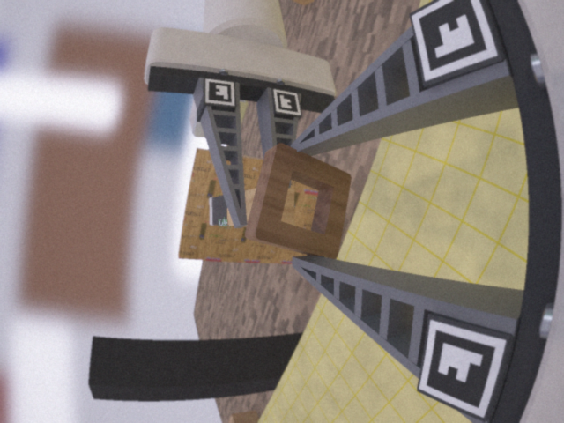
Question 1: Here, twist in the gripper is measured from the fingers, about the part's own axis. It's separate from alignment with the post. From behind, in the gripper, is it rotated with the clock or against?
with
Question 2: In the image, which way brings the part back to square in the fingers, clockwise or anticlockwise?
anticlockwise
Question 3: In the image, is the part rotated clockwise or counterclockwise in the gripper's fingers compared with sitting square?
clockwise
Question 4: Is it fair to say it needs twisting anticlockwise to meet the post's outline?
Yes
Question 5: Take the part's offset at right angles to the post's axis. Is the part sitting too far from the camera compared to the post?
No
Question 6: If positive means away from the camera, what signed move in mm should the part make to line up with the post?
+2 mm
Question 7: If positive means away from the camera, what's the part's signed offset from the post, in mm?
-2 mm
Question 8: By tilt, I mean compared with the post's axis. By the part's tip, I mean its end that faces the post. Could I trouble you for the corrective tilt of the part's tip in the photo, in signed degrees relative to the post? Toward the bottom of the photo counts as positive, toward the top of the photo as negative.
-3.2°
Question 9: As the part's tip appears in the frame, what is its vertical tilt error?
Tip tilted down
